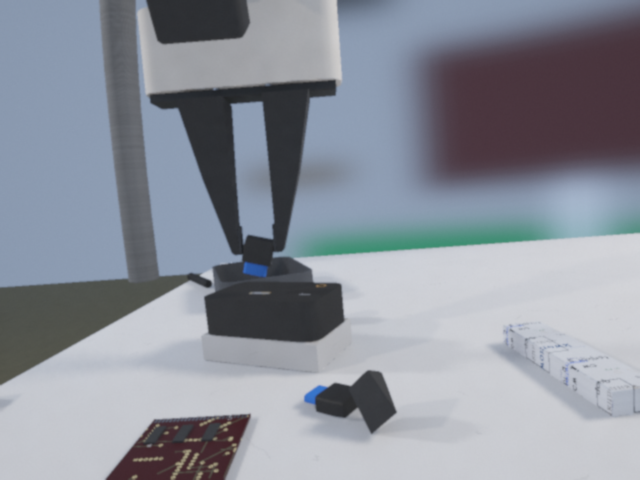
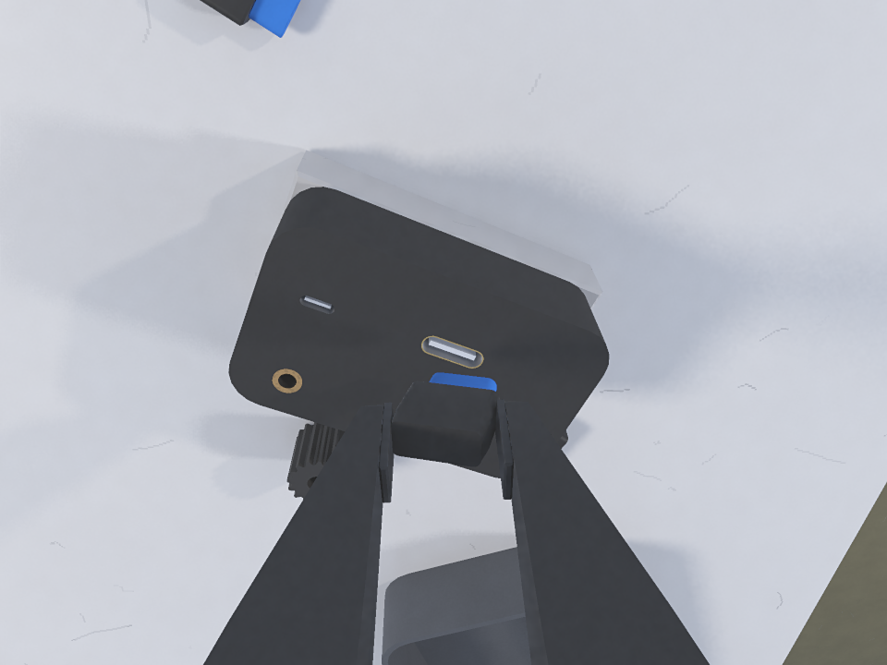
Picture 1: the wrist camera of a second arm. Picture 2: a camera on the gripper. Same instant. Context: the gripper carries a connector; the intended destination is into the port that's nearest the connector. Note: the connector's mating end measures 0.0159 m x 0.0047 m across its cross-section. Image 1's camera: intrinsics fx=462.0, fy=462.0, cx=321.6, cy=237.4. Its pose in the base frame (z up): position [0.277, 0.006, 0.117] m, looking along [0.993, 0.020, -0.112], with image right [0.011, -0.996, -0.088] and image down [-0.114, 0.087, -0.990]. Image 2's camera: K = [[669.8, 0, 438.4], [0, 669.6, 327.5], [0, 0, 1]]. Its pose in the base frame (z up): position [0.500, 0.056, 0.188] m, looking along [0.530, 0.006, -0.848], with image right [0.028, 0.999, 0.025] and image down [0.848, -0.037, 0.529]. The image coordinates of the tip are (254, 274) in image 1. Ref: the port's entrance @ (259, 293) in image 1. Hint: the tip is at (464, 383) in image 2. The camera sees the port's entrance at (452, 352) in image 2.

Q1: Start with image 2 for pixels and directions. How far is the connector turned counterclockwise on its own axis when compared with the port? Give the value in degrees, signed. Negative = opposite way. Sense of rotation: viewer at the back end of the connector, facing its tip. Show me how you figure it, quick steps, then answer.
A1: Across its tip, its midline runs from (432, 379) to (496, 387)
Matched to the port, that would run from (435, 367) to (493, 399)
So it's rolled about 25° counterclockwise
Final answer: 25
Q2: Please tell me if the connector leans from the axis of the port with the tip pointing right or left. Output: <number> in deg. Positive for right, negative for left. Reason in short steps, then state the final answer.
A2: Tip at (464, 383)
20 mm back along its center line: (442, 427)
If it were straight, that would be at (469, 439)
The difference has a component of 25.2 px left
At about 4.7 px/mm, that's 25.2 / 4.7 = 5.4 mm
Its back end leans asin(5.4 / 20) = 16° that way, so its tip points right
Final answer: 16
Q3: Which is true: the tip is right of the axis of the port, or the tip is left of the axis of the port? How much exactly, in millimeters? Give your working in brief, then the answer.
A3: Tip at (464, 383), port at (452, 352)
Gap along the axis ≈ 13.7 mm
Pushed straight in, it lands at (460, 351)
Its miss has a component of 8.4 px right
Scale that way ≈ 3.91 px/mm
Offset = 8.4 / 3.91 = 2.1 mm
Final answer: 2.1 mm right
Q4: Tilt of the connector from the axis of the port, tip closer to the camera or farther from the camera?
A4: farther
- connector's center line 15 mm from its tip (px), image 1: (258, 254)
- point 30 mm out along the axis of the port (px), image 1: (255, 251)
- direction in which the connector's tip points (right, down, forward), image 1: [-0.19, 0.95, 0.25]
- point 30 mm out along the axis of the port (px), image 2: (458, 429)
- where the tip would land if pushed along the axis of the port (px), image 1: (256, 293)
